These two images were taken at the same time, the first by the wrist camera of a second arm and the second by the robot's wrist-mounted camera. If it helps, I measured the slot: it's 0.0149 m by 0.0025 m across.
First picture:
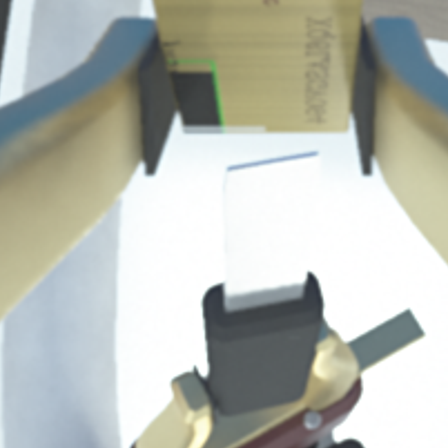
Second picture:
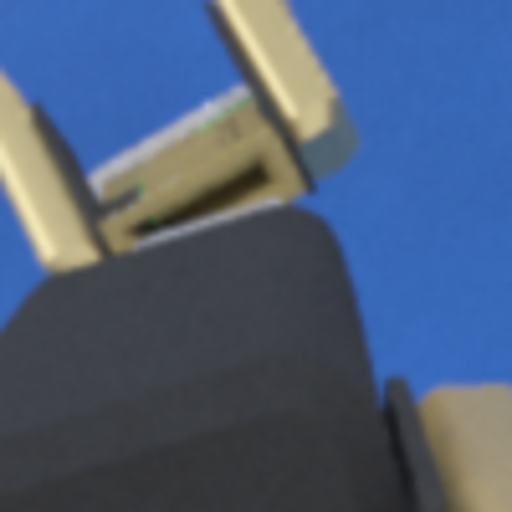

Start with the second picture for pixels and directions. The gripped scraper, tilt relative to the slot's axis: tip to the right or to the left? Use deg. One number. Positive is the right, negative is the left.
4.1
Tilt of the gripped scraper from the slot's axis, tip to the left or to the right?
Right
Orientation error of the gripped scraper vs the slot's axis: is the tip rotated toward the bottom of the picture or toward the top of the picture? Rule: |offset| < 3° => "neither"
neither
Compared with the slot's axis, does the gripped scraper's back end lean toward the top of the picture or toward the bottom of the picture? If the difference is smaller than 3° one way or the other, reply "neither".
neither
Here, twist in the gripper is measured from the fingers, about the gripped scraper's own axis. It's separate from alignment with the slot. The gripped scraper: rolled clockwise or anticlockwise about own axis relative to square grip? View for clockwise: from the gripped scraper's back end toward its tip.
Anticlockwise
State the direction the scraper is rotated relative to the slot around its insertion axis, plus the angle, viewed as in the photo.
clockwise, 12.2°
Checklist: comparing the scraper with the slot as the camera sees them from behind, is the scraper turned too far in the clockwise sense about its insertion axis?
Yes
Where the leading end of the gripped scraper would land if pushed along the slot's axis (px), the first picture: (270, 110)
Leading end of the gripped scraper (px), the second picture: (212, 222)
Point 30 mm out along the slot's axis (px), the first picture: (271, 199)
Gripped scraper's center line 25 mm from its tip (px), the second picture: (203, 257)
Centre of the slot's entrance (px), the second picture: (203, 209)
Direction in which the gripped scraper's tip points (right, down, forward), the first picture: [0.05, -0.53, -0.85]
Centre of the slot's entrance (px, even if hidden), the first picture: (266, 106)
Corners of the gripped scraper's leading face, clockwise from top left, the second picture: (146, 238), (275, 197), (277, 206), (149, 246)
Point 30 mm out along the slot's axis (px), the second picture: (217, 253)
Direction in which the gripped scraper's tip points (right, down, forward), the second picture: [0.02, -0.25, 0.97]
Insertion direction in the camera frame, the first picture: [0.00, -0.48, -0.88]
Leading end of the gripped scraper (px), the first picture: (273, 161)
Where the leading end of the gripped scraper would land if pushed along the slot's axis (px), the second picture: (205, 202)
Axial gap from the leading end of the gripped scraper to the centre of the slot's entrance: 14.9 mm
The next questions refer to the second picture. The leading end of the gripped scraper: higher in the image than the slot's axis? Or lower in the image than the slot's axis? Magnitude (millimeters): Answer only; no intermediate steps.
0.7 mm higher
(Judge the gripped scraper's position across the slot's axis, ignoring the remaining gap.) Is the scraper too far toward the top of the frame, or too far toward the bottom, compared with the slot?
Too far toward the top
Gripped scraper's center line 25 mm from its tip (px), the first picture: (268, 234)
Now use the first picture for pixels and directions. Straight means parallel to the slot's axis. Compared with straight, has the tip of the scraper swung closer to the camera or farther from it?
farther
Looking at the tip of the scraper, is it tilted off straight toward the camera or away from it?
Away
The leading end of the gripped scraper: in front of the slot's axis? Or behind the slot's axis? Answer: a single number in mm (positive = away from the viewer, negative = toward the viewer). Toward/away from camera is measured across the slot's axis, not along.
-0.5
